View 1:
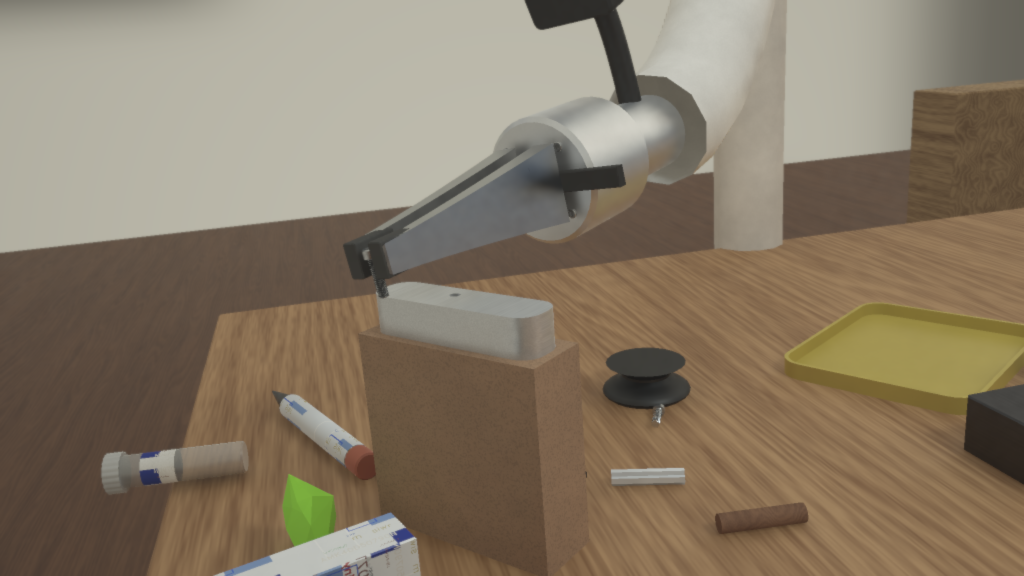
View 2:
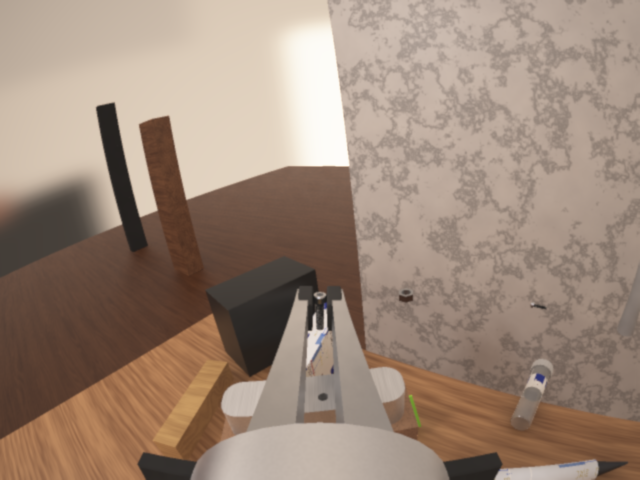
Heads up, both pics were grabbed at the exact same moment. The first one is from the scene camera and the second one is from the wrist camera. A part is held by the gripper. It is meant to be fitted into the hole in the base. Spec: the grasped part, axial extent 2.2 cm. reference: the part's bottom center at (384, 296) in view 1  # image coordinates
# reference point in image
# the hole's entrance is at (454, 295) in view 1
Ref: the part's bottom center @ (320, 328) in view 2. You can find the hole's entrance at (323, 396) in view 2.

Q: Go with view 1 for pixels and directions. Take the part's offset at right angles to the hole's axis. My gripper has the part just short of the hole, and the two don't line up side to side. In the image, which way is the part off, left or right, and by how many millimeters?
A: Left, 31.4 mm
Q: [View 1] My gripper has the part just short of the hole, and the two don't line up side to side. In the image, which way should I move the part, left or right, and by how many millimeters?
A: Right, 31.4 mm
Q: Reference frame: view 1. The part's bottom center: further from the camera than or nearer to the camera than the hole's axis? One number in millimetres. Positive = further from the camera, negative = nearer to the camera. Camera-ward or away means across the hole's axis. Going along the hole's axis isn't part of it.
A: -30.8
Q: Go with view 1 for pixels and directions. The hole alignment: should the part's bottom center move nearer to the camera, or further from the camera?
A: further
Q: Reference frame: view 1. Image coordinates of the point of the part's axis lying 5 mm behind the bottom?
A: (380, 285)
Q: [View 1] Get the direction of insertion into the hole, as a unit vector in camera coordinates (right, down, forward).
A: [0.07, 0.96, 0.28]
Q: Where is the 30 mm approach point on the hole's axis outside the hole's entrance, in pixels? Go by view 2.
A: (314, 352)
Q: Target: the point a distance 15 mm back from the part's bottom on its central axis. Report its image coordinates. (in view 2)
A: (320, 305)
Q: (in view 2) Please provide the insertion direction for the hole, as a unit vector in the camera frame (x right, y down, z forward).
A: [0.13, 0.92, 0.36]
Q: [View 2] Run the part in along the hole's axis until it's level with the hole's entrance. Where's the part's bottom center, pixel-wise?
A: (322, 343)
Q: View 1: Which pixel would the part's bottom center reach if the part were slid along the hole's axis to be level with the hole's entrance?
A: (387, 322)
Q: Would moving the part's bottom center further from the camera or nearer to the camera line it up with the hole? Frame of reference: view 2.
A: nearer
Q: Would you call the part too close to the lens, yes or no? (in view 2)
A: No
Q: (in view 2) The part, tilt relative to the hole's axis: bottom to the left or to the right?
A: left
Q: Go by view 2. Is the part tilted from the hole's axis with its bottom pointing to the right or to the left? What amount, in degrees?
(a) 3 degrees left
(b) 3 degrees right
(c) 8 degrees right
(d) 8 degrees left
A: d
